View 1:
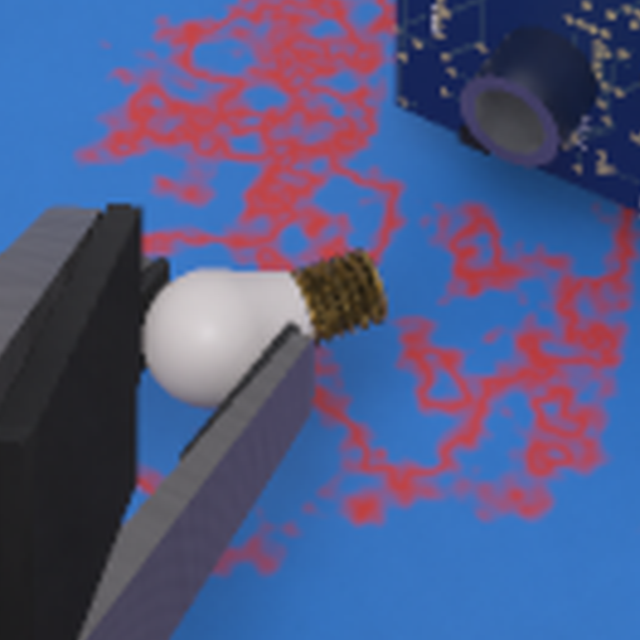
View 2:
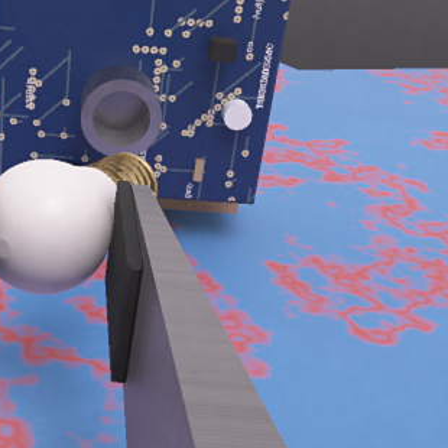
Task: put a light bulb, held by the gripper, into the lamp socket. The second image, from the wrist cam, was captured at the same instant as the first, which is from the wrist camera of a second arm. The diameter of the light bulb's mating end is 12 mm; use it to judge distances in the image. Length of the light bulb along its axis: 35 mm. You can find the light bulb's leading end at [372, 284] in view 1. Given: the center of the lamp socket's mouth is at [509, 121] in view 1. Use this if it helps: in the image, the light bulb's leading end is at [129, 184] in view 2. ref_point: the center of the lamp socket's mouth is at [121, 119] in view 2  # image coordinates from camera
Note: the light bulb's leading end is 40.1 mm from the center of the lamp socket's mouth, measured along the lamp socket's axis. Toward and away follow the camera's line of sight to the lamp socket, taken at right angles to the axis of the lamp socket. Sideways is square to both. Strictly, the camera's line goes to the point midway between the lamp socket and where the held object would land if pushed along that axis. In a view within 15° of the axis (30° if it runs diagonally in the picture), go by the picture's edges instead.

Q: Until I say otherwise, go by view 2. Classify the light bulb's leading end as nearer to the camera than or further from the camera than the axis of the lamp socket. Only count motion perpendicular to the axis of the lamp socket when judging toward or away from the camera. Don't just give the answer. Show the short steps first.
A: View 2: leading end at [129, 184], lamp socket at [121, 119]
View 1: leading end at [372, 284], lamp socket at [509, 121]
Let g be the gap along the axis, d the offset away from view 2's camera, and s the offset to the right in view 2
s ≈ -0.4 mm
In view 2 it looks 11.2 mm out along the axis: 0.3 g + 0.95 d = 11.2
In view 1 it looks 31.0 mm out along the axis: 0.78 g + 0.5 d - 0.38 s = 31.0
Solving: g = 40.1 mm, d = -0.9 mm
Answer: nearer

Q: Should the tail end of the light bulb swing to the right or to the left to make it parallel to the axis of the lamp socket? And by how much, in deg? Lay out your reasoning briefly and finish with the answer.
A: Leading end at [129, 184]
30 mm back along its center line: [23, 237]
If it were straight, that would be at [141, 265]
The difference has a component of 113.7 px to the left
At about 7.05 px/mm, that's 113.7 / 7.05 = 16.1 mm
Its tail end leans asin(16.1 / 30) = 32° that way, so its leading end points to the right
Answer: right, 32°

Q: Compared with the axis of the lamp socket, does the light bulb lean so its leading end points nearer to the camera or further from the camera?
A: further
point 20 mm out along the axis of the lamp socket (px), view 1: [444, 202]
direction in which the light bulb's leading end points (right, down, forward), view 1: [0.89, -0.32, 0.31]
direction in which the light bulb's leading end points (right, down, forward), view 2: [0.58, -0.29, 0.76]
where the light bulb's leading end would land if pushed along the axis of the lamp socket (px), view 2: [118, 115]
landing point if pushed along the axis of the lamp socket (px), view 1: [505, 117]

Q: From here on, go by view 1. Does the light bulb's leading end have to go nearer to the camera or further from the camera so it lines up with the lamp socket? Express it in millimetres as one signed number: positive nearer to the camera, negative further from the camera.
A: -0.4

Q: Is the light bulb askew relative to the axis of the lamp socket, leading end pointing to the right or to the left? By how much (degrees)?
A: right, 31°

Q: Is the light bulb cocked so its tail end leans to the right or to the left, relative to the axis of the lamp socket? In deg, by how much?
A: left, 31°
